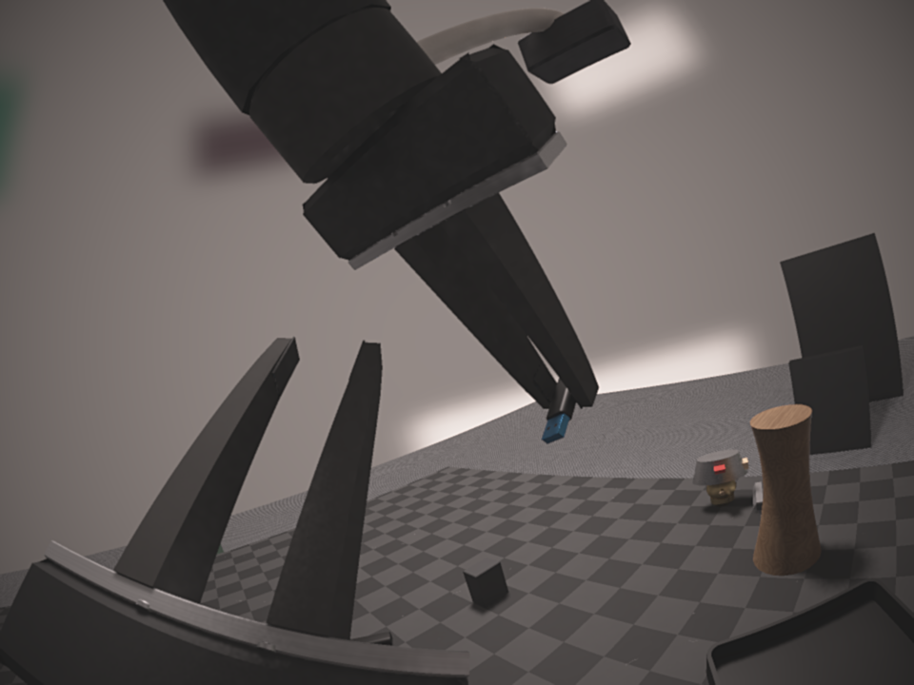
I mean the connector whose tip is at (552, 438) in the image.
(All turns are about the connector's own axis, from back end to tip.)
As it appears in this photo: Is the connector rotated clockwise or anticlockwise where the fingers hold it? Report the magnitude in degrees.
18 degrees anticlockwise
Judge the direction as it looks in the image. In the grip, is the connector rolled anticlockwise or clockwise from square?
anticlockwise
